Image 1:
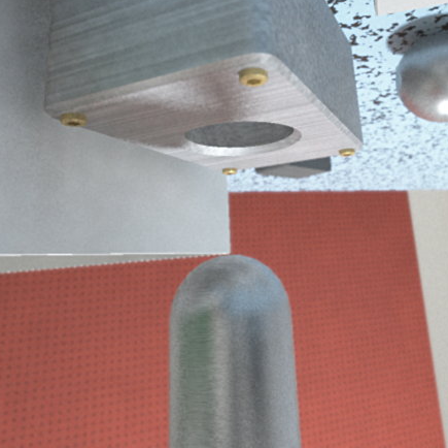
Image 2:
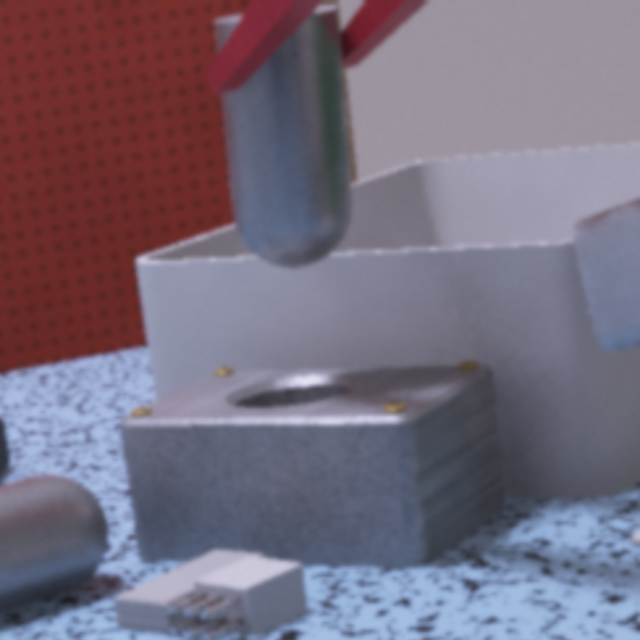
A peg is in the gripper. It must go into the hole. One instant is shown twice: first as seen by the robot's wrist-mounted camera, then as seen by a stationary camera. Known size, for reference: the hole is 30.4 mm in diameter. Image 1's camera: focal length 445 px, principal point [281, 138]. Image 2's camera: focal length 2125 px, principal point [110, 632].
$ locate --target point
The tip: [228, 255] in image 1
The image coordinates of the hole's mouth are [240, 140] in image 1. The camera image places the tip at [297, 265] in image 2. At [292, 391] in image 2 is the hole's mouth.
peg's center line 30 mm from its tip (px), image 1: [233, 388]
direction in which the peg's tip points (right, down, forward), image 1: [-0.07, -0.95, 0.31]
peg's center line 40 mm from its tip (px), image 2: [283, 100]
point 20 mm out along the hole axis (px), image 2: [283, 312]
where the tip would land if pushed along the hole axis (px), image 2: [312, 388]
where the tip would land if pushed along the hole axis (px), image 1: [224, 139]
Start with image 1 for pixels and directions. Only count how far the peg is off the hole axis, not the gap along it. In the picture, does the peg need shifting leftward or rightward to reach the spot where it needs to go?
It needs shifting rightward.
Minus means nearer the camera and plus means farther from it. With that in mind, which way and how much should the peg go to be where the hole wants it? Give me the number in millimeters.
+2.2 mm
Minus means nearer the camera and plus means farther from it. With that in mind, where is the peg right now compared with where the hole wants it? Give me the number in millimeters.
-2.2 mm
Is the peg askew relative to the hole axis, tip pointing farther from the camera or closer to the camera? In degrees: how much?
farther, 2.6 degrees
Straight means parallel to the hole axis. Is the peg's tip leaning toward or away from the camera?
It's leaning away from the camera.
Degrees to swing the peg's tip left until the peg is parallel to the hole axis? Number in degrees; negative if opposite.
0.2
